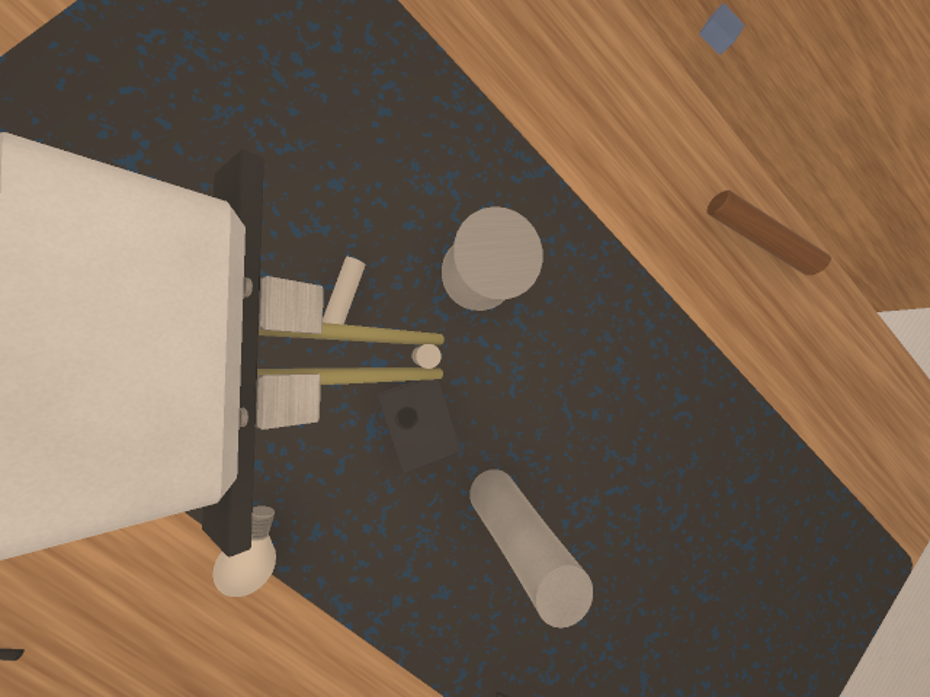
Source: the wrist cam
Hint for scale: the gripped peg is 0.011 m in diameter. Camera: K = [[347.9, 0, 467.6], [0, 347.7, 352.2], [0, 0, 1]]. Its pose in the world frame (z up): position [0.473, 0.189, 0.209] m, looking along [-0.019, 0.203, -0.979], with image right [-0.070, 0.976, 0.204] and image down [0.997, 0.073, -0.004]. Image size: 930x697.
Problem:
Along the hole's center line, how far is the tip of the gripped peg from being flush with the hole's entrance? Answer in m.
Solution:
Hard to tell when looking along the axis: roughly 0.0000 to 0.0170 m. A look from the side would settle it.
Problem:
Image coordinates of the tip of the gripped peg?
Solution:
(422,355)
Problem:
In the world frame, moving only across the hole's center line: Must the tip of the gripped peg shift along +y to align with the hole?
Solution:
No
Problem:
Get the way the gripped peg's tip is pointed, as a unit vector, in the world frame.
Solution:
[0.00, 0.00, -1.00]
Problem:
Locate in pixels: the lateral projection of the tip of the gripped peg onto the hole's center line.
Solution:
(407,419)
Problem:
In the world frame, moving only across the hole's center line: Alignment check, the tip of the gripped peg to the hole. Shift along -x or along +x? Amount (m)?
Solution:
+x, 0.0353 m
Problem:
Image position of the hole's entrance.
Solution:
(407,418)
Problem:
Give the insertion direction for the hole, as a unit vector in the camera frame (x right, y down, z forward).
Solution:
[-0.20, 0.00, 0.98]
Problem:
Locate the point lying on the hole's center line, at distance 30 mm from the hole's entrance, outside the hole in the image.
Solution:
(409,429)
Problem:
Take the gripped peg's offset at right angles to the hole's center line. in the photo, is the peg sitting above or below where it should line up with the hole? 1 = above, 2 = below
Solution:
1
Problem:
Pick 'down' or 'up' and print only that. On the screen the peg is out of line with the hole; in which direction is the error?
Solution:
up
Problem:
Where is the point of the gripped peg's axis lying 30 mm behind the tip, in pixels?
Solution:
(426,356)
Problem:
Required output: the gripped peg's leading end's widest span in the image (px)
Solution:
20 px
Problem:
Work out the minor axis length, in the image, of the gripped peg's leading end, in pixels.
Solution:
20 px
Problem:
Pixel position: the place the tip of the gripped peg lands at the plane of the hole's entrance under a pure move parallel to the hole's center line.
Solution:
(421,355)
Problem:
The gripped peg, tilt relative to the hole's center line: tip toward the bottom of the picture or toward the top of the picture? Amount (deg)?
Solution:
0 deg
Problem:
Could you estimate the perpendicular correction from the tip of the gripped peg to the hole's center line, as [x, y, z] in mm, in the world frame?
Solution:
[35.3, -5.5, 0.0]
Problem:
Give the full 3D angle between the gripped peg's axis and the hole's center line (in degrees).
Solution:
0 deg
